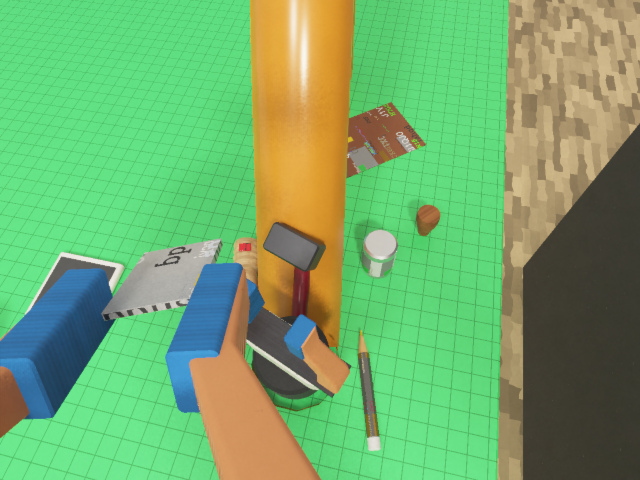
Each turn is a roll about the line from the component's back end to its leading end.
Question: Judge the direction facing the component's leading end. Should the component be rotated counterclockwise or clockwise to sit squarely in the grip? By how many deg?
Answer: counterclockwise, 9.0°

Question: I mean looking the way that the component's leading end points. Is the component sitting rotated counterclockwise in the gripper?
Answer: yes

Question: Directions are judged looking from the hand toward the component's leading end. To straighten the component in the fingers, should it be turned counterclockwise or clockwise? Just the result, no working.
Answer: clockwise
